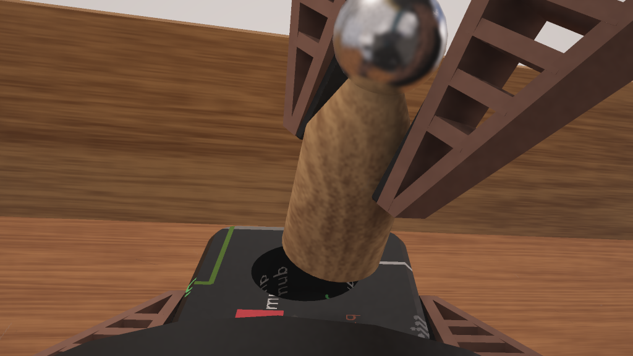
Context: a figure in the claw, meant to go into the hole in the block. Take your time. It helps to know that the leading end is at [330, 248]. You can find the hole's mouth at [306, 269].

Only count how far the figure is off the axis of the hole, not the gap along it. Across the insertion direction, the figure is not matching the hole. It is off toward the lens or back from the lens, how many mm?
Toward the lens, 13 mm.
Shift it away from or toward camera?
Away
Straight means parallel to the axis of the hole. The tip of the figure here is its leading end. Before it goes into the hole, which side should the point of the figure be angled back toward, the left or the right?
It should be angled back toward the right.
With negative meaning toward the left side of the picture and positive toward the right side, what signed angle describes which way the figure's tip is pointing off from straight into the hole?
-11°
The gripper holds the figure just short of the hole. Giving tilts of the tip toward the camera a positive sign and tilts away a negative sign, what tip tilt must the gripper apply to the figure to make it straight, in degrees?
+10°
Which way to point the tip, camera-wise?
Toward the camera.
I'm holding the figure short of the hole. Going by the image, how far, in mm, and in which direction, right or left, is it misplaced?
5 mm, right
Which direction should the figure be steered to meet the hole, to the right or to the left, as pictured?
It should be steered to the left.
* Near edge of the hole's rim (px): [304, 301]
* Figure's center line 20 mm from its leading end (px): [355, 158]
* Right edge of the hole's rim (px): [360, 270]
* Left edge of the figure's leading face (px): [284, 240]
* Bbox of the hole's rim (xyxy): [251, 243, 360, 301]
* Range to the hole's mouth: 12.0 cm
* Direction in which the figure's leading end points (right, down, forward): [-0.20, 0.83, 0.52]
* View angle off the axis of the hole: 59 degrees
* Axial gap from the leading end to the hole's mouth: 13 mm
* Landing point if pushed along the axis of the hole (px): [329, 305]
